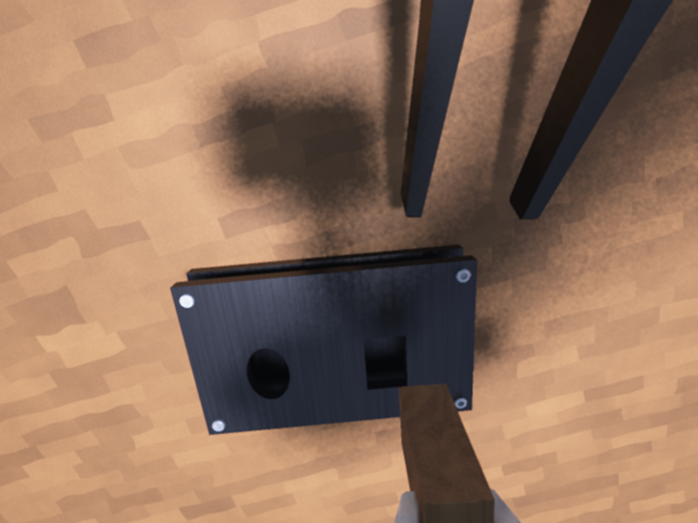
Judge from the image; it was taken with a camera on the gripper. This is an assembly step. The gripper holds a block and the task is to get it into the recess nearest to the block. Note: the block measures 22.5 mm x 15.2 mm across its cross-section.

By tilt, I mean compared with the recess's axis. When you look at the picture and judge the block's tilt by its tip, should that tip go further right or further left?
The tip should go further left.

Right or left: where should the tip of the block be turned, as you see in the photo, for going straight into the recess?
left

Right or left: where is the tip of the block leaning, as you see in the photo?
right

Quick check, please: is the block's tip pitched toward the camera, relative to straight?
No

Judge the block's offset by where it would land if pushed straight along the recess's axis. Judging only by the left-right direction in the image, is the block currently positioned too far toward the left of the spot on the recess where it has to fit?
No

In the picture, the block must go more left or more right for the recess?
More left

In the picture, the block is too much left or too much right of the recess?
Too much right
